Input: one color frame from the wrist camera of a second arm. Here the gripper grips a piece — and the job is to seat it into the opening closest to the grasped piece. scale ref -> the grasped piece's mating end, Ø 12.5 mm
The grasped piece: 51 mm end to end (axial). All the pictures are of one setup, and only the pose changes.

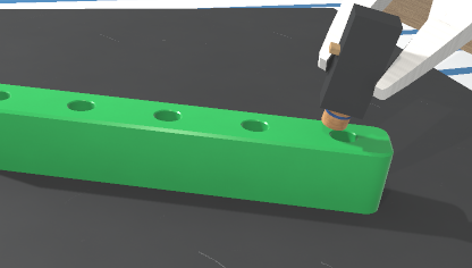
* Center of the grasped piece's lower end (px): [333, 123]
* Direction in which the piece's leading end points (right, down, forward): [-0.23, 0.71, 0.66]

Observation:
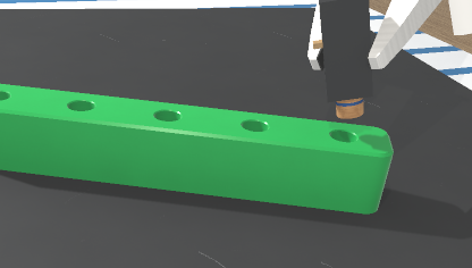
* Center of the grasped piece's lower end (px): [350, 114]
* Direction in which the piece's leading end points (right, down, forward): [0.17, 0.85, 0.49]

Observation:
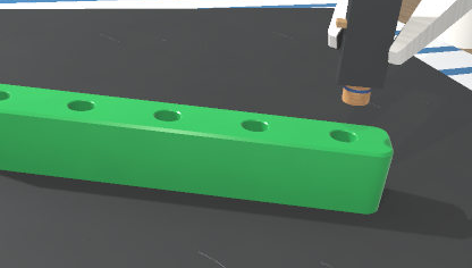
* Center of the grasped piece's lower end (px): [355, 100]
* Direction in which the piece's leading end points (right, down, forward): [-0.05, 0.81, 0.59]

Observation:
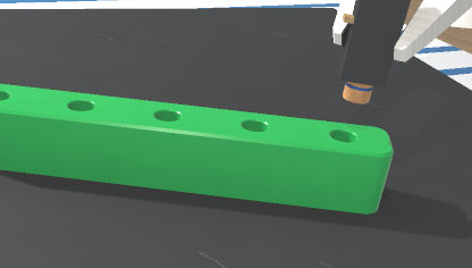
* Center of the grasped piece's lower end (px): [355, 99]
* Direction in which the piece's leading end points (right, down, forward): [-0.14, 0.82, 0.56]

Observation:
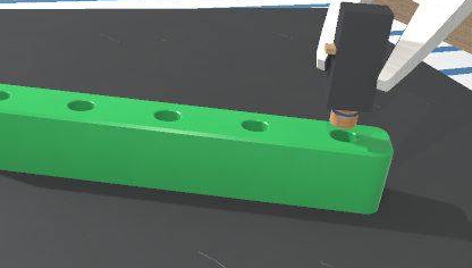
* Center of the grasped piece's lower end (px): [342, 122]
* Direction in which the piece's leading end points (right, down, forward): [-0.07, 0.78, 0.62]

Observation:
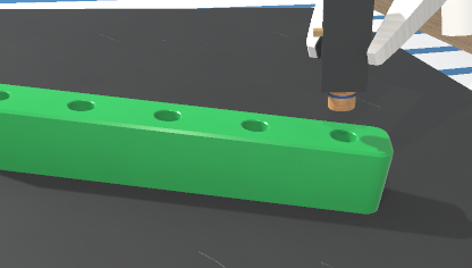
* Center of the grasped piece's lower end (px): [341, 107]
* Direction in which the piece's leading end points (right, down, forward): [0.05, 0.84, 0.54]

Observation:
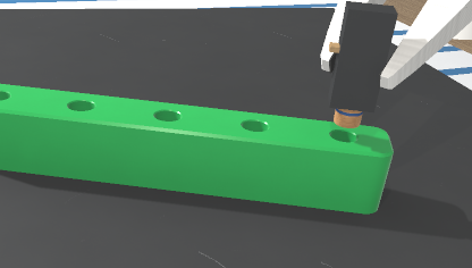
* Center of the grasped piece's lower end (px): [346, 122]
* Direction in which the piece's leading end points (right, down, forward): [-0.07, 0.80, 0.60]
